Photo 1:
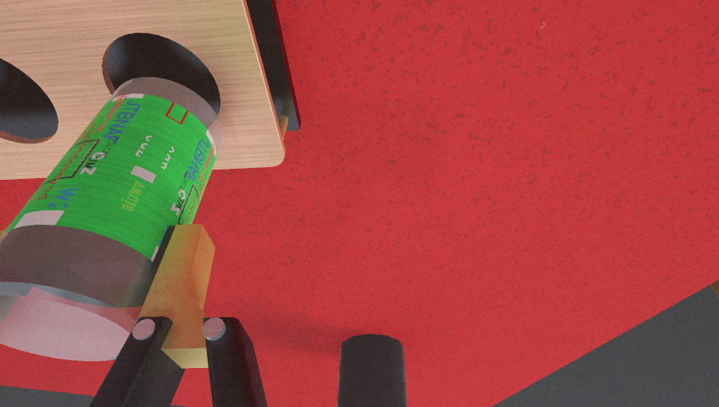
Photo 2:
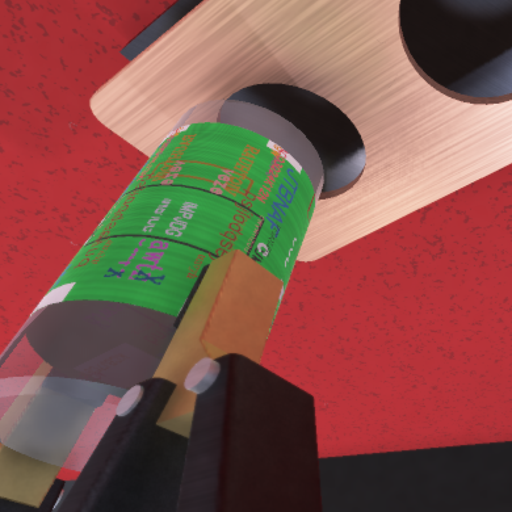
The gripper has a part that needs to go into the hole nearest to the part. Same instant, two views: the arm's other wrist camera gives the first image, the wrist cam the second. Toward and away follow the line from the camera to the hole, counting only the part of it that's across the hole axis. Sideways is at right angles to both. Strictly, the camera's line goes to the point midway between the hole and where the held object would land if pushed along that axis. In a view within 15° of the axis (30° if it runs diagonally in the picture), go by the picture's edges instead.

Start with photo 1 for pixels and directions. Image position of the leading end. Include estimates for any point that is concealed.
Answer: (170, 121)
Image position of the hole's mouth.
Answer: (163, 89)
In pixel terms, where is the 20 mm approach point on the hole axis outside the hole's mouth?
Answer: (142, 118)
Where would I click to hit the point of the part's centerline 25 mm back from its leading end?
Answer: (146, 165)
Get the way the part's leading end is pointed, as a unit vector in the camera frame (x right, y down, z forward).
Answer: [0.00, -0.74, 0.67]
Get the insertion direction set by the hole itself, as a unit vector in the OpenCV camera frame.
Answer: [0.02, -0.71, 0.70]
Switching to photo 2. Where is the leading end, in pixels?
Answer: (254, 158)
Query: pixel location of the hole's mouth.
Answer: (293, 147)
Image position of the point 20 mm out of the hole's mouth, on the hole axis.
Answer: (277, 191)
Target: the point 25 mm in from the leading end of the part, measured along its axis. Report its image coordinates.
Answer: (222, 217)
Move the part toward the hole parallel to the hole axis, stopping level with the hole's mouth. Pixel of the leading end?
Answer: (264, 135)
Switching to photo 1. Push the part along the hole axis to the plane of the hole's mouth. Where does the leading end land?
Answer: (180, 106)
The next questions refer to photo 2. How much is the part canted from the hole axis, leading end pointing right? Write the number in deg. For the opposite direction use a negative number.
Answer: +2
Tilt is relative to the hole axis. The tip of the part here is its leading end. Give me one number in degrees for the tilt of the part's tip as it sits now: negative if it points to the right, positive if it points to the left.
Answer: -2°
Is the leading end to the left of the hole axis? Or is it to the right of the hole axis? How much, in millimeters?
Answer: 9 mm left
